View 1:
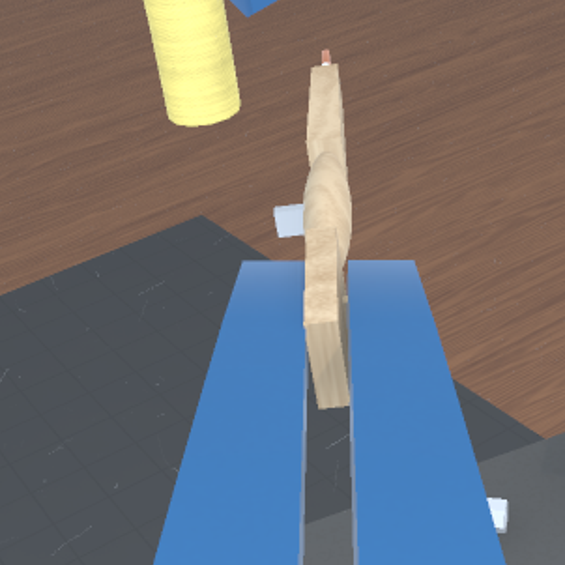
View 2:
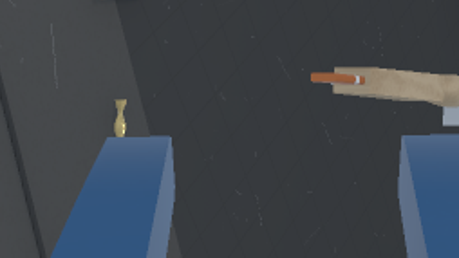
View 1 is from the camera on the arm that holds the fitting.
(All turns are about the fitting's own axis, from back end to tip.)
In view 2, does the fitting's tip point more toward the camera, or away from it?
toward
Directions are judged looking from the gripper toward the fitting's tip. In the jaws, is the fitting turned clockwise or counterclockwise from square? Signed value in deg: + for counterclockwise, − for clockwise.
8
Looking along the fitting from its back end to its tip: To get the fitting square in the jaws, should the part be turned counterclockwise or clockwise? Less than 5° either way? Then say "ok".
clockwise
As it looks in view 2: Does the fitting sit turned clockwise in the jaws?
yes
